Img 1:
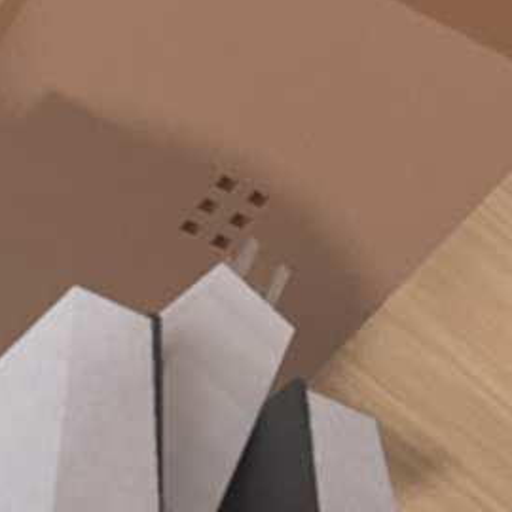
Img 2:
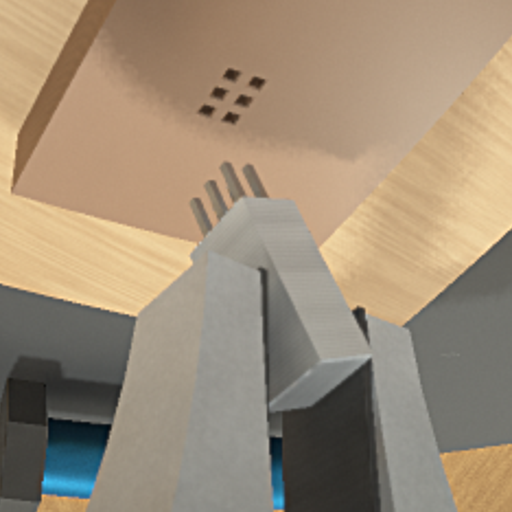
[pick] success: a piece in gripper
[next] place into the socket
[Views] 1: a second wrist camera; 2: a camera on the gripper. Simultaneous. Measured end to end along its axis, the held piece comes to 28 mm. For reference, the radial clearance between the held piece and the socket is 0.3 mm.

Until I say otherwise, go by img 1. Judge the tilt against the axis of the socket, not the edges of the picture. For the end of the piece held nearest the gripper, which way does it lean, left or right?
left
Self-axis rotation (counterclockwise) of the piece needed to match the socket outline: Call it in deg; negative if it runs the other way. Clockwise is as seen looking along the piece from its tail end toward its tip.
+7
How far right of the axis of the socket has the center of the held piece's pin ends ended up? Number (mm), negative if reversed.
+2.1
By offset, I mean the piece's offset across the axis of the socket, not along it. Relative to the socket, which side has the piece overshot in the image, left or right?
Right
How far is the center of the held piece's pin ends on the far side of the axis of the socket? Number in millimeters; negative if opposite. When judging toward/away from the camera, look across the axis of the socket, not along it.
-3.9
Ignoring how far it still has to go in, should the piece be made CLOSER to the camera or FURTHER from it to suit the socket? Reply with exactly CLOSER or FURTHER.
FURTHER
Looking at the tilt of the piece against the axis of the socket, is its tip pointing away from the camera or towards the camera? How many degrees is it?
away, 6°
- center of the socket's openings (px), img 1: [224, 215]
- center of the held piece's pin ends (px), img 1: [243, 275]
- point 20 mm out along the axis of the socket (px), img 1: [214, 391]
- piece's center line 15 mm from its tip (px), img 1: [182, 398]
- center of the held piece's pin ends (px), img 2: [220, 183]
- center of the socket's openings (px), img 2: [231, 97]
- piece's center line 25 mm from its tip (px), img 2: [304, 360]
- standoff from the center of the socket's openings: 10.7 mm
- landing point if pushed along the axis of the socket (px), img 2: [215, 118]
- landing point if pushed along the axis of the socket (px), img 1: [247, 188]
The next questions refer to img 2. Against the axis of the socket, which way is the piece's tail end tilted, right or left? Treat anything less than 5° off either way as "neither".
right
